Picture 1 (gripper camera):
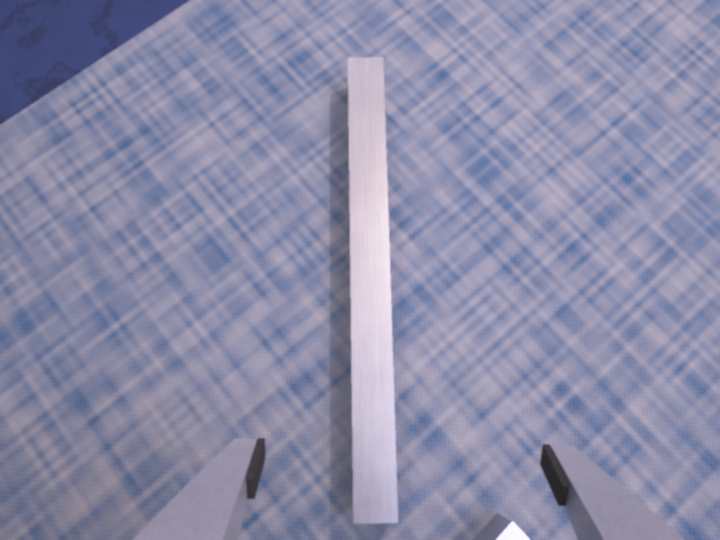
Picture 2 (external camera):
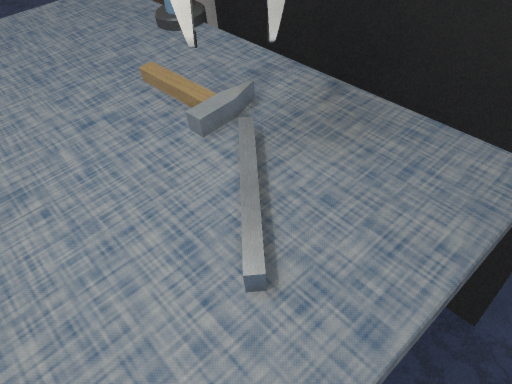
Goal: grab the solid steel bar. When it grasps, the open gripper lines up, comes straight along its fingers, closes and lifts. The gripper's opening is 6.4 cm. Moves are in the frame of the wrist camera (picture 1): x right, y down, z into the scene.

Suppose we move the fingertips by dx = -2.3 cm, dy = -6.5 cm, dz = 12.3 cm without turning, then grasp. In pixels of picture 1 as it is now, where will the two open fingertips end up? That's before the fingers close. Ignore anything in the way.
(260, 217) and (403, 220)

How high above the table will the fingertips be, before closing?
2.1 cm

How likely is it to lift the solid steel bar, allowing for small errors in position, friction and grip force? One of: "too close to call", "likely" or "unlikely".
too close to call

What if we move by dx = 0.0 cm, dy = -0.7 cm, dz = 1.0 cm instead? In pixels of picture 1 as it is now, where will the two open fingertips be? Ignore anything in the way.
(272, 405) and (527, 411)

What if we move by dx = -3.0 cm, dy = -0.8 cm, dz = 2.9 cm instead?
(175, 389) and (401, 393)

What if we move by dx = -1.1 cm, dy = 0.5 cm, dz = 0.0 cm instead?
(217, 467) and (492, 473)

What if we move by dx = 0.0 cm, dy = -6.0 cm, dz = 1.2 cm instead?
(273, 196) and (525, 201)
